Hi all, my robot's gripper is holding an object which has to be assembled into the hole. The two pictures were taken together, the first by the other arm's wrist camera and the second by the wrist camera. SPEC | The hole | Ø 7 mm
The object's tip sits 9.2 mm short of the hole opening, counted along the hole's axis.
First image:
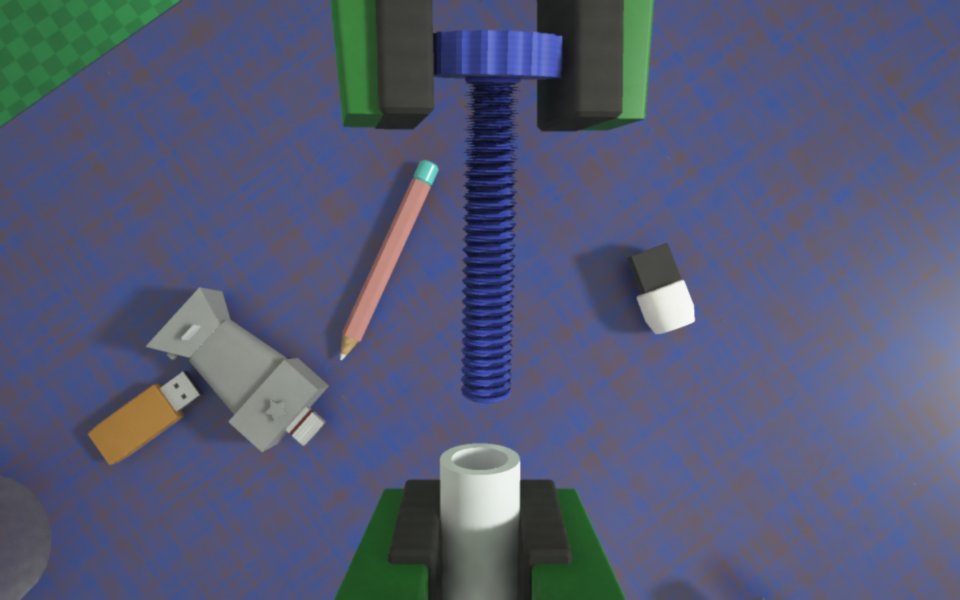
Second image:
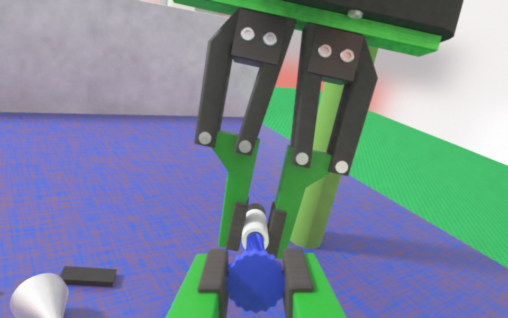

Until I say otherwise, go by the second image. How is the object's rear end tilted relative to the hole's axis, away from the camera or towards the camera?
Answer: towards
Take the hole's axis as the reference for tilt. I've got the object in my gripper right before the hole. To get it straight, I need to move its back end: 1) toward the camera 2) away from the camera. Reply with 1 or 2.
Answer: 2
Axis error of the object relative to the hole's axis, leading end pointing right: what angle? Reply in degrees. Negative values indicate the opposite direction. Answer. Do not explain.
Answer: 0
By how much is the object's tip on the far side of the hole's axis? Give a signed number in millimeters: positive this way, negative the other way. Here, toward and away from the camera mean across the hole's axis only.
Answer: -3
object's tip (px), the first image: [485, 394]
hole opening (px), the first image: [479, 458]
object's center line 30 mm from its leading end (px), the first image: [491, 131]
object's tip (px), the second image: [255, 241]
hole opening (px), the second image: [255, 240]
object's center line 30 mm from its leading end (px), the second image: [255, 270]
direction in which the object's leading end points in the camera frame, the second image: [0.00, -0.04, 1.00]
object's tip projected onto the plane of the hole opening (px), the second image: [255, 232]
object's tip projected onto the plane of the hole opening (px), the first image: [485, 468]
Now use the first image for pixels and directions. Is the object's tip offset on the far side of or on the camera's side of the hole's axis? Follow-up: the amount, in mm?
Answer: camera's side, 3 mm
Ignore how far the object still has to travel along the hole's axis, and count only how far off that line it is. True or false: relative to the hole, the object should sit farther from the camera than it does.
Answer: True
